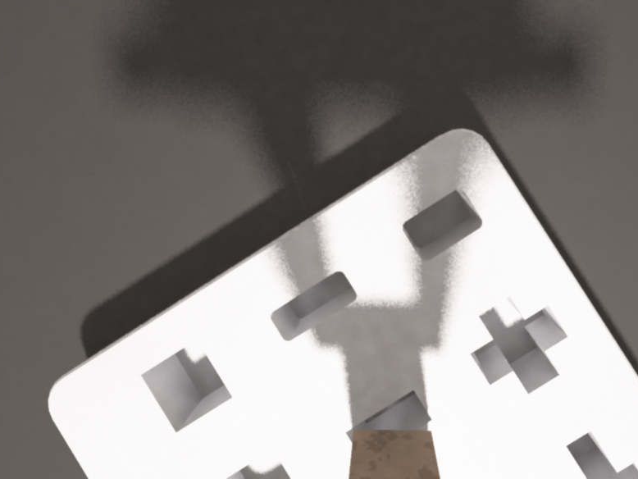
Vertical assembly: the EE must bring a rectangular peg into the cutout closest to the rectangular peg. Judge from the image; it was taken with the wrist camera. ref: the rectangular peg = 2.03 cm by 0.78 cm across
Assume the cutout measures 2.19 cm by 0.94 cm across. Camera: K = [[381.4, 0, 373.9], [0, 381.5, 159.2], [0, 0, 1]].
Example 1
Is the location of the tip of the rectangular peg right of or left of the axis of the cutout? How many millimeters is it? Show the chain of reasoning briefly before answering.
Leading end at (392, 444), cutout at (388, 426)
Gap along the axis ≈ 4.3 mm
Pushed straight in, it lands at (391, 433)
Its miss has a component of 3.2 px right
Scale that way ≈ 3.7 px/mm
Offset = 3.2 / 3.7 = 0.9 mm
Answer: 0.9 mm right
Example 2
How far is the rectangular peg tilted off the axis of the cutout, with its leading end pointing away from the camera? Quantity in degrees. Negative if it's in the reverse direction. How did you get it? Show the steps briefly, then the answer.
If it were straight, the rectangular peg would be seen about 36° from end-on
It's seen about 37° from end-on
Its rear end leans 37 - 36 = 1° away from the camera, so its leading end points towards the camera
Answer: -1
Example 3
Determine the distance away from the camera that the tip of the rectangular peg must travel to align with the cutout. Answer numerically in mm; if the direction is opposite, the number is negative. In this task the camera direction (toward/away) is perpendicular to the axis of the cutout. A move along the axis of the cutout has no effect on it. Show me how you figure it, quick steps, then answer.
Leading end at (392, 444), cutout at (388, 426)
Gap along the axis ≈ 4.3 mm
Pushed straight in, it lands at (391, 433)
Its miss has a component of 7.0 px away from the camera
Scale that way ≈ 3.72 px/mm
Offset = 7.0 / 3.72 = 1.9 mm
Answer: -1.9
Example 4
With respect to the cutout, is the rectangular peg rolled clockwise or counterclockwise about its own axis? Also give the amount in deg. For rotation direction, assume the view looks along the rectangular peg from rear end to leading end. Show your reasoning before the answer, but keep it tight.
Across its leading end, its midline runs from (353, 444) to (431, 445)
Matched to the cutout, that would run from (359, 465) to (425, 424)
So it's rolled about 33° clockwise
Answer: 33° clockwise
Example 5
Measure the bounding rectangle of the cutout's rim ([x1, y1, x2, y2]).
[345, 389, 432, 462]
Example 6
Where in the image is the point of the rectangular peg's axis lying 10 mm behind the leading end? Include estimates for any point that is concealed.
(393, 476)
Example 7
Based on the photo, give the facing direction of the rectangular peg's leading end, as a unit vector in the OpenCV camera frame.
[0.02, 0.00, 1.00]
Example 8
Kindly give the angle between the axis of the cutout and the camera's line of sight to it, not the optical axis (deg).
35
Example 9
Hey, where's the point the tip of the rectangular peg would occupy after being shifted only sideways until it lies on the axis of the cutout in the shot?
(388, 437)
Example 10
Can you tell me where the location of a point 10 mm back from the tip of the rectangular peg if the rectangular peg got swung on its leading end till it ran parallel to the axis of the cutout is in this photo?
(393, 476)
